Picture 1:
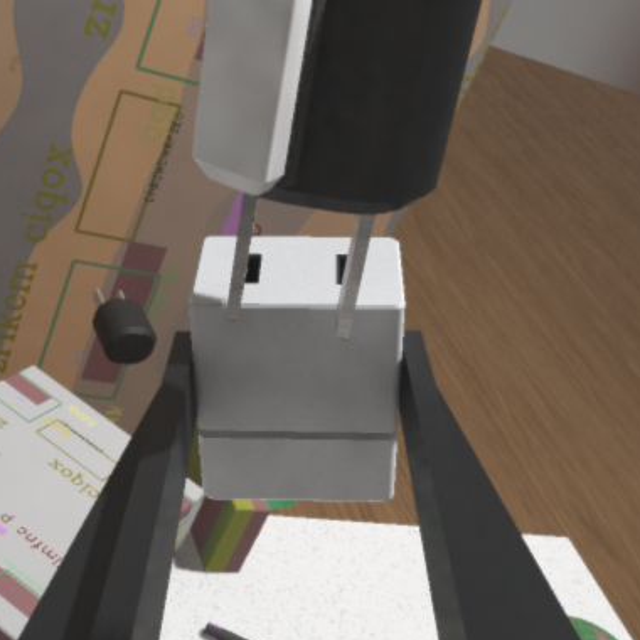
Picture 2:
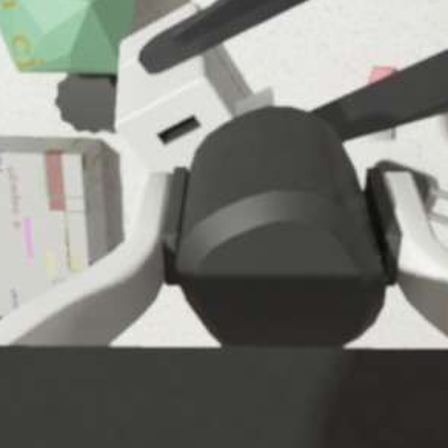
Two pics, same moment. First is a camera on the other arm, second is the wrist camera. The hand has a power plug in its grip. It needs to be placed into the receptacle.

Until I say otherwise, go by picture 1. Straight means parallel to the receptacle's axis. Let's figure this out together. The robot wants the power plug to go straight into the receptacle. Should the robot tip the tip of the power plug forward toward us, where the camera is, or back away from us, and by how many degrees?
Back away from us, 2 degrees.
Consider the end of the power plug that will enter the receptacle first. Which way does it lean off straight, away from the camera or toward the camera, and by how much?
Toward the camera, 2°
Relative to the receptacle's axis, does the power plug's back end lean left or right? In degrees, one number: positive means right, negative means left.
+9
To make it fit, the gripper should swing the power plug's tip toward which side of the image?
Right
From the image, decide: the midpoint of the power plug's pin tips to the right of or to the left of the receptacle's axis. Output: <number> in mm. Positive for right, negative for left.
-1
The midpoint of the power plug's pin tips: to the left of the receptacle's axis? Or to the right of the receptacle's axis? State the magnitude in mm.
1 mm left
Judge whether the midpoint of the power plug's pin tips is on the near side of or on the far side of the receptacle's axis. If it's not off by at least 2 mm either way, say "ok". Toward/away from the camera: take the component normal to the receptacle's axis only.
Near side
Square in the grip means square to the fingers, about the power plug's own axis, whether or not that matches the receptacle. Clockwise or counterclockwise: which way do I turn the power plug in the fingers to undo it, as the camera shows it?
clockwise
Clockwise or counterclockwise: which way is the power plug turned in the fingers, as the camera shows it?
counterclockwise
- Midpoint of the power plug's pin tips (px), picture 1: (287, 318)
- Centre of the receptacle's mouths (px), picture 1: (298, 268)
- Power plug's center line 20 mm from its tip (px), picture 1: (316, 156)
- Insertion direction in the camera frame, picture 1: [0.01, 0.82, 0.57]
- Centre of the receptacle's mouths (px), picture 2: (197, 155)
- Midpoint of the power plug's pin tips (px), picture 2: (271, 126)
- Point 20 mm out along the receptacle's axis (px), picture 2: (204, 228)
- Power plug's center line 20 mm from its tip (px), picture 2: (275, 185)
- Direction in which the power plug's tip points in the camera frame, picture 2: [0.02, -0.52, 0.86]
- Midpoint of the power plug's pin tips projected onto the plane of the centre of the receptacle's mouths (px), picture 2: (270, 122)
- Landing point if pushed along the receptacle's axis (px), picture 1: (288, 328)
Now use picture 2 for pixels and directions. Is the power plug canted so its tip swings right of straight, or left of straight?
Right
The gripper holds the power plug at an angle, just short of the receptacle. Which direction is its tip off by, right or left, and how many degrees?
Right, 5 degrees
